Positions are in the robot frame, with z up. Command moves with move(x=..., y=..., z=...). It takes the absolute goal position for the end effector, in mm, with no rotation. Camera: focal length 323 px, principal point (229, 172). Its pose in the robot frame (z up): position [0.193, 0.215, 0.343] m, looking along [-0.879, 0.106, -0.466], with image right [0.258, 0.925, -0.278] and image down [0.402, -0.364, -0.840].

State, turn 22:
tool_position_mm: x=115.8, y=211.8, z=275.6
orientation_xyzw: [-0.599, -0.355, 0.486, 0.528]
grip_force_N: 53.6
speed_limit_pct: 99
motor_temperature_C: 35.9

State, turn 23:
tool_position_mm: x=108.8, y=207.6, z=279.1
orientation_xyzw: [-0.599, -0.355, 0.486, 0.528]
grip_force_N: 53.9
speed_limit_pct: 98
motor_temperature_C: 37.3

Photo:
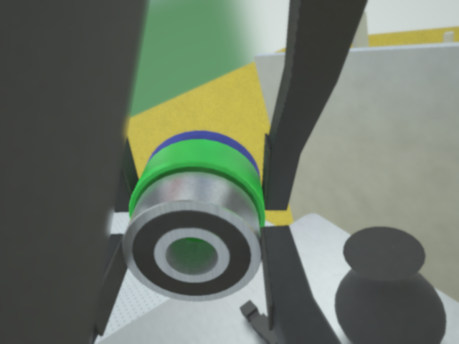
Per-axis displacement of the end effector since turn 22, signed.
x=-7.0, y=-4.2, z=3.5
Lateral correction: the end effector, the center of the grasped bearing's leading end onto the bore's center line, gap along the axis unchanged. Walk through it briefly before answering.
Now at x=108.8, y=207.6, z=279.1
Move by x=0.0, y=0.0, z=0.1
x: 108.8 + 0.0 = 108.8
y: 207.6 + 0.0 = 207.6
z: 279.1 + 0.1 = 279.2
=> move(x=108.8, y=207.6, z=279.2)
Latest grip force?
53.9 N
